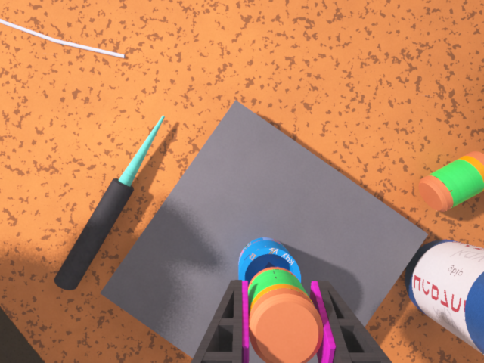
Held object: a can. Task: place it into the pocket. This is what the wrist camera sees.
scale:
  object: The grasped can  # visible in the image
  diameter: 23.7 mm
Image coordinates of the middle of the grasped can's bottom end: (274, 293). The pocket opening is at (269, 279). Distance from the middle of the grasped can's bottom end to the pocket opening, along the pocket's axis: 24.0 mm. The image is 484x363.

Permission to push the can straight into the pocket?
Yes. It's lined up and straight, so guide it straight in.
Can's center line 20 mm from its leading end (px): (279, 310)
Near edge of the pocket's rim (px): (262, 255)
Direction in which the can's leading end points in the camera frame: [0.00, 0.01, 1.00]
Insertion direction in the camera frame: [-0.01, 0.01, 1.00]
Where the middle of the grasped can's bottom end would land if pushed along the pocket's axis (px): (269, 278)
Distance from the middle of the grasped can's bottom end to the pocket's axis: 0 mm
